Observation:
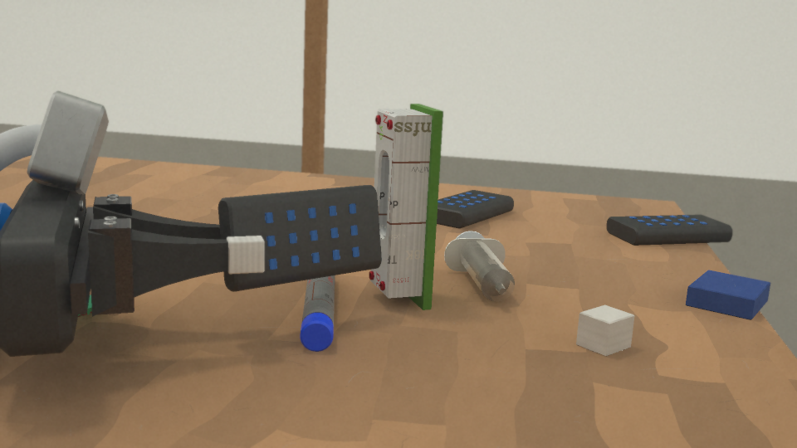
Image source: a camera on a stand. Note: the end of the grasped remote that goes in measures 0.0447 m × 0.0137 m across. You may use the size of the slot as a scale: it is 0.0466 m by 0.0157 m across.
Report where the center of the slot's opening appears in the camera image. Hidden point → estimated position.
(382, 194)

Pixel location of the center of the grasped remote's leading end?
(373, 226)

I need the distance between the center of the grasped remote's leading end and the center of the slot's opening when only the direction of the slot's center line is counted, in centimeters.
0.97

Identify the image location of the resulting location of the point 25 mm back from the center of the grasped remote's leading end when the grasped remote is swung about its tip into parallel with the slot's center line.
(327, 228)

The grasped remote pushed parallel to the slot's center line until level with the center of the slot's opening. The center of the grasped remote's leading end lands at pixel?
(390, 225)

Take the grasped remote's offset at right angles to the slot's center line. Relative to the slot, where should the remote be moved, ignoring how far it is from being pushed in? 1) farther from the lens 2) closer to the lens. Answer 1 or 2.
1

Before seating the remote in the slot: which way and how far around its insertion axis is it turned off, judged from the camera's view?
counterclockwise 12°

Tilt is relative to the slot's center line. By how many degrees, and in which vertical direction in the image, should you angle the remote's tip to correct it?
4° down

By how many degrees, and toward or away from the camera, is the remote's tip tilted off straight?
17 degrees, away from the camera.

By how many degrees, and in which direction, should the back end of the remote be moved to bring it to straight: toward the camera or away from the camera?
17°, away from the camera

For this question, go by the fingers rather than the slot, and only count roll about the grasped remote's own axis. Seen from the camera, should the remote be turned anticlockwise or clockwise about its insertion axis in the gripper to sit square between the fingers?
Clockwise

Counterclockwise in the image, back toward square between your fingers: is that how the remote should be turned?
No
